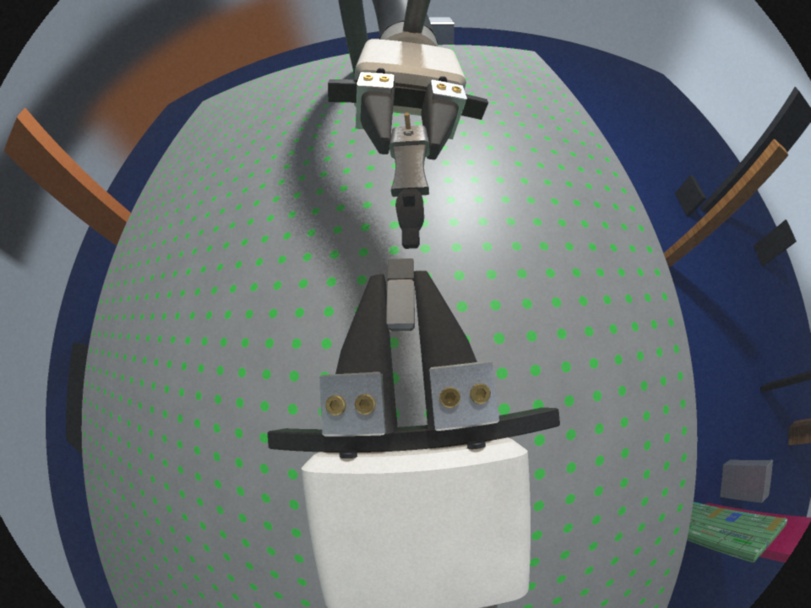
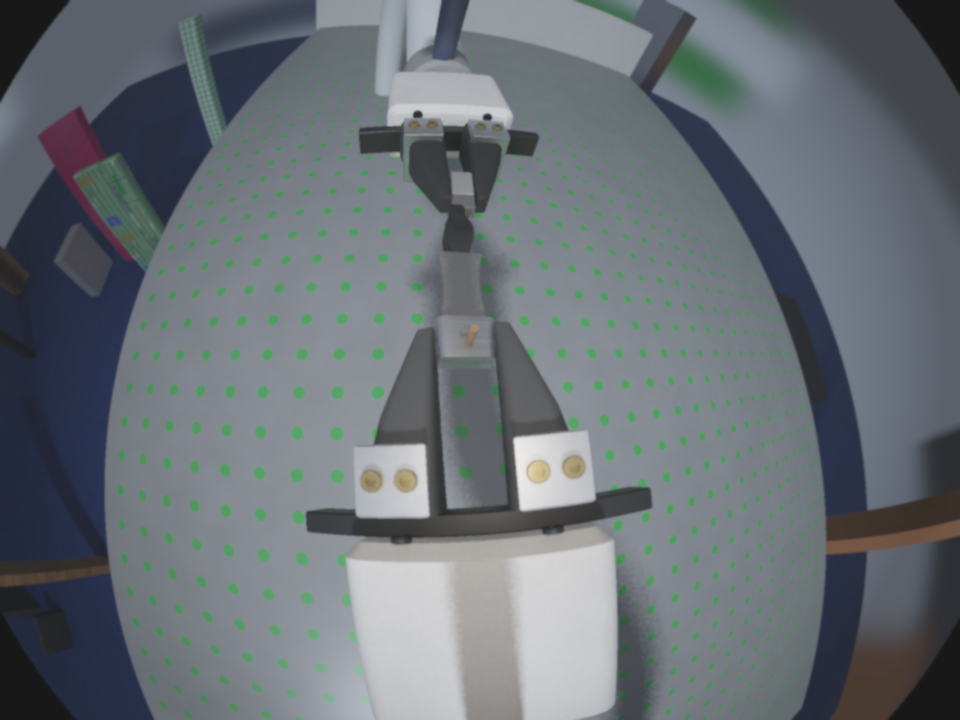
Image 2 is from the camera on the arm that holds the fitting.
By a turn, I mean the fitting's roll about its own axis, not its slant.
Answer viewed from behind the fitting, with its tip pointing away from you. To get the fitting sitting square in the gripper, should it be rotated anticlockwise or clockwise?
anticlockwise
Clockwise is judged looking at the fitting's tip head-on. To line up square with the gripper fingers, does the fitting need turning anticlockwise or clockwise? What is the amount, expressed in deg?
clockwise, 13 deg
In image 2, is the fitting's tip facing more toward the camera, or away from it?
away
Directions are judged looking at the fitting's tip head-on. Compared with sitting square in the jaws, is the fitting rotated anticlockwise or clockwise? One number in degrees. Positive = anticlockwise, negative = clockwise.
+13
